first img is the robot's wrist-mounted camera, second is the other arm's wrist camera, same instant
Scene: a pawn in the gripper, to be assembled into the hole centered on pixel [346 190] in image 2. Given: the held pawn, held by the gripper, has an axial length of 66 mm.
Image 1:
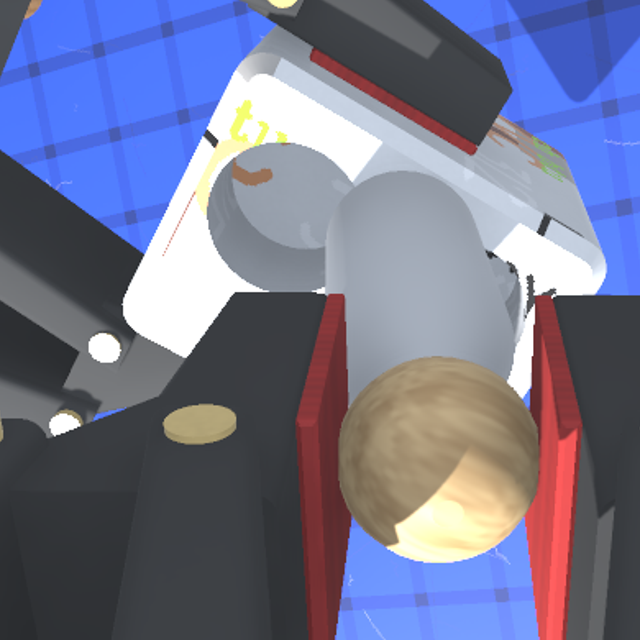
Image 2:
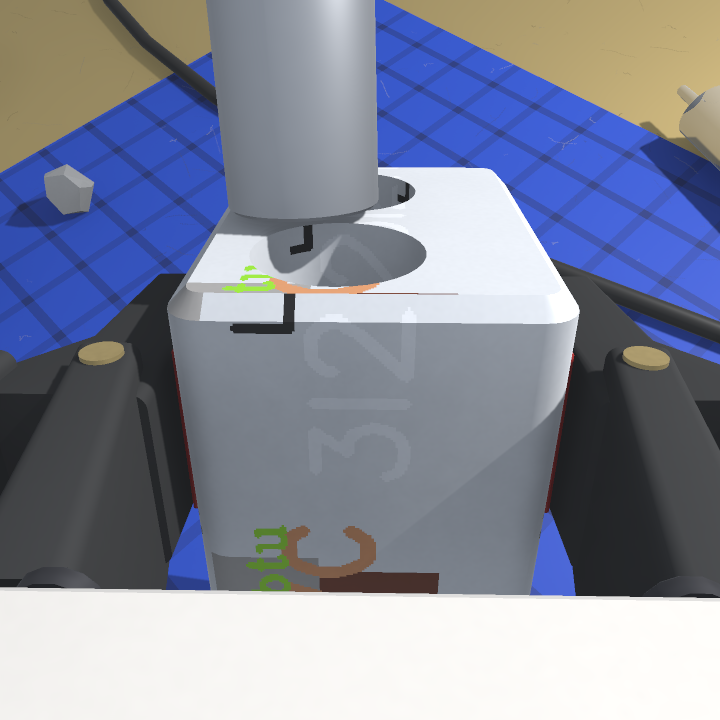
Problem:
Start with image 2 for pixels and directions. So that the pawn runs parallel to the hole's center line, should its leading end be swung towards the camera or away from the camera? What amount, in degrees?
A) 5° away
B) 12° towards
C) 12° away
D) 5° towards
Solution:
A
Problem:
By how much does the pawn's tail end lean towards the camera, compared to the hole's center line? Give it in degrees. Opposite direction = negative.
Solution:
-5
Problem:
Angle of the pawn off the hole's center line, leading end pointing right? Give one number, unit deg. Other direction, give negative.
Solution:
1
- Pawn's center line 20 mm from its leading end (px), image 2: (293, 41)
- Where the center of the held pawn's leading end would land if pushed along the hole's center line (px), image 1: (402, 242)
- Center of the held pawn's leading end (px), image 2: (304, 205)
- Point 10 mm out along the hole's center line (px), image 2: (345, 120)
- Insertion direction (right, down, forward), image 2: [0.00, 0.87, 0.50]
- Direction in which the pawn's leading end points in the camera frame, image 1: [-0.09, -0.48, 0.87]
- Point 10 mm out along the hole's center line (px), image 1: (452, 342)
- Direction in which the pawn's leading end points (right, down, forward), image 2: [0.03, 0.91, 0.42]
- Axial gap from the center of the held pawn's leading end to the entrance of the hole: 1.0 mm
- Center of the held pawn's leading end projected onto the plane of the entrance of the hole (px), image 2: (304, 212)
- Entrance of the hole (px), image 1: (451, 313)
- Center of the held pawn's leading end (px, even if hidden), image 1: (402, 245)
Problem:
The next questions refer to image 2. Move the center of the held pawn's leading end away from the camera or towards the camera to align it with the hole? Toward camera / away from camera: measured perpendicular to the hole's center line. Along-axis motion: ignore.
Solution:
Away
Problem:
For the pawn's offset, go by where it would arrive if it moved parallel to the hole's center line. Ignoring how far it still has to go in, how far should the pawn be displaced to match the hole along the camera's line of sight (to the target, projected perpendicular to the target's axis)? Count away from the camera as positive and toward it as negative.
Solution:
+10.4 mm
